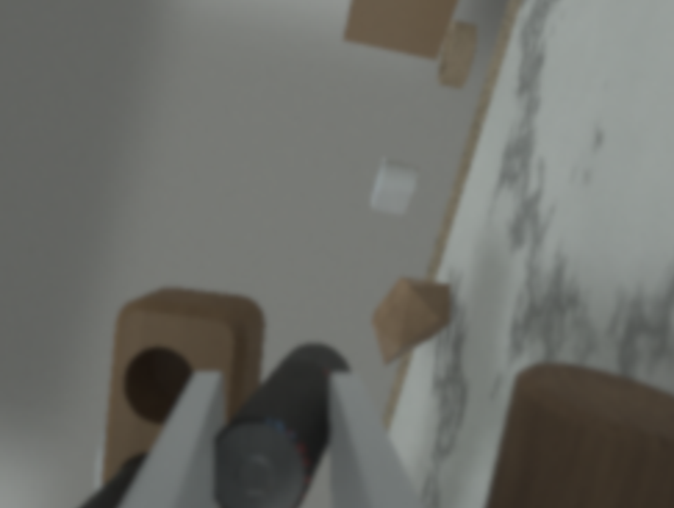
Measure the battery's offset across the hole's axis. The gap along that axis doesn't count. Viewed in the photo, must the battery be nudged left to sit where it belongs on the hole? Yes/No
Yes
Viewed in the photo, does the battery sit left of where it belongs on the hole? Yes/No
No
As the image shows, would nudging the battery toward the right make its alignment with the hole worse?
Yes
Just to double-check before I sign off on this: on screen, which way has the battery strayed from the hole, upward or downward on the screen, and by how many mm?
Upward, 3.0 mm
